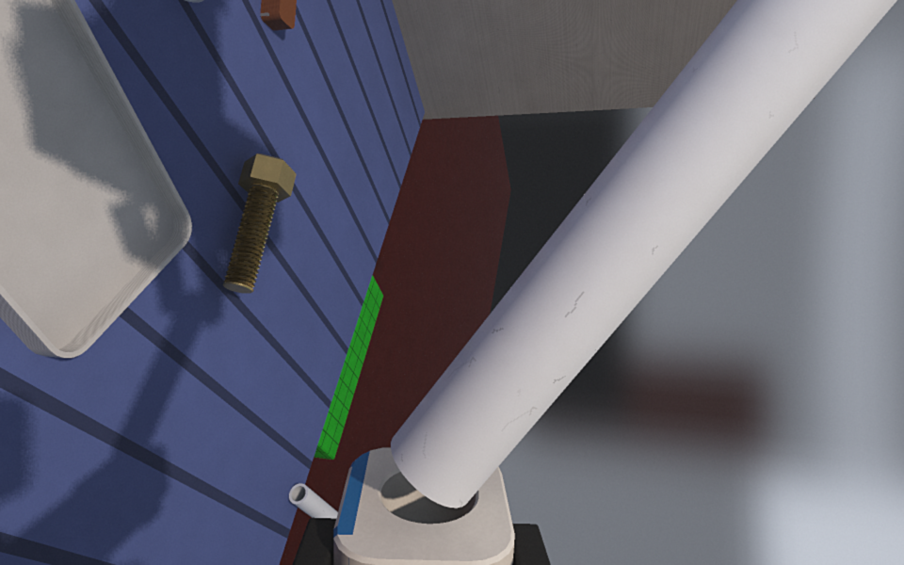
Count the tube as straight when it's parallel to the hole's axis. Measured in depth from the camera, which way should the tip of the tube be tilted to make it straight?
Toward the camera
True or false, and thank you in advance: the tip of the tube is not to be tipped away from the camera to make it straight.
True
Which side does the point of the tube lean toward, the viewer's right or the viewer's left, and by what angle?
The viewer's left, 33.1°
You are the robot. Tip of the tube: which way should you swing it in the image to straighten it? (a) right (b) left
a
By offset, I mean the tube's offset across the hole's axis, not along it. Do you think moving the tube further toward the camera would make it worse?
Yes
